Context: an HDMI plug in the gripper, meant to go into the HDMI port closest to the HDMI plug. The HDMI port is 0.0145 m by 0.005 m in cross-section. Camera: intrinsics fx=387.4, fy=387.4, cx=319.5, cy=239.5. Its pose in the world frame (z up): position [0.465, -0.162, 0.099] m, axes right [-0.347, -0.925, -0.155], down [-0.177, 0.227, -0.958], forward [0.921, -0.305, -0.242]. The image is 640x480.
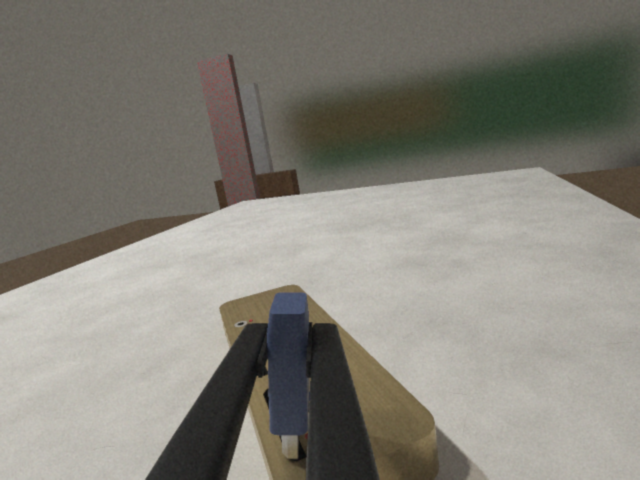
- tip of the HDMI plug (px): [291, 441]
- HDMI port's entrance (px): [291, 443]
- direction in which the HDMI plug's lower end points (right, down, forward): [0.00, 0.98, 0.19]
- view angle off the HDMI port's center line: 50°

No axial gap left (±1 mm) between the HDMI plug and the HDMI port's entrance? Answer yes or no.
yes
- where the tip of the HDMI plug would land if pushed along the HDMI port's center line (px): [291, 443]

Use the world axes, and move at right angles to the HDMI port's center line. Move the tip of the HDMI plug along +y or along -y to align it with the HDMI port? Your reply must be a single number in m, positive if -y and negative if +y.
0.000

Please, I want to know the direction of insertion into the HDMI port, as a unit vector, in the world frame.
[0.00, 0.00, -1.00]

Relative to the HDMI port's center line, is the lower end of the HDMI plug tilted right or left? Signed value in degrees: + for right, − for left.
-9

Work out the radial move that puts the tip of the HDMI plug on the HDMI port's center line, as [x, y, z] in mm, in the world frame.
[0.2, 0.1, 0.0]

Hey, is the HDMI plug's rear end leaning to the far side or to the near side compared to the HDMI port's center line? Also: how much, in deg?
far side, 1°

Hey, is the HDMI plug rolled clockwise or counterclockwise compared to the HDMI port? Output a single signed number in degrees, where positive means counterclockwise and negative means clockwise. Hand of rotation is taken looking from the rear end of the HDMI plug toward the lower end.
-20
